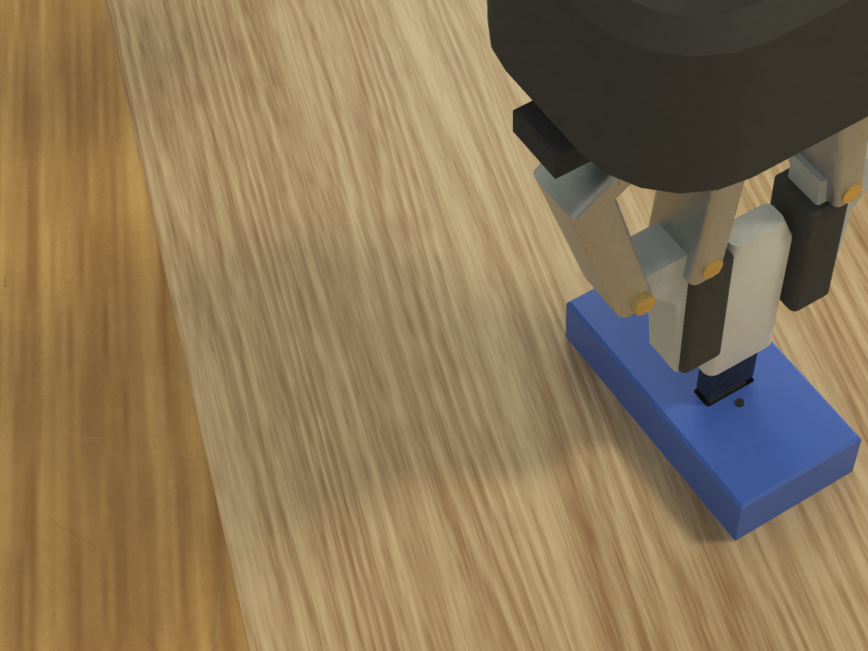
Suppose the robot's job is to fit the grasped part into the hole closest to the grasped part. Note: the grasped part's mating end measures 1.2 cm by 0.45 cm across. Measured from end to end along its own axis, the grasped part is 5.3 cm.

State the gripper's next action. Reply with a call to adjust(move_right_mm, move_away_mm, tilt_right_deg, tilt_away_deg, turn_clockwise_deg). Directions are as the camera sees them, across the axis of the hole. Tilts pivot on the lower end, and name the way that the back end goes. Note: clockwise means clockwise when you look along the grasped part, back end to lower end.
adjust(0.0, 0.0, 0, 0, 0)
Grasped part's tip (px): [724, 381]
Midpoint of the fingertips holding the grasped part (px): [739, 313]
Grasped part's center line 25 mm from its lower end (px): [736, 311]
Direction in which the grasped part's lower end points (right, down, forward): [0.03, 0.59, 0.81]
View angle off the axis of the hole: 35°
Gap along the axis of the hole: 1 mm
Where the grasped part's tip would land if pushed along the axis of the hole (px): [724, 385]
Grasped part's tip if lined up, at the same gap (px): [724, 381]
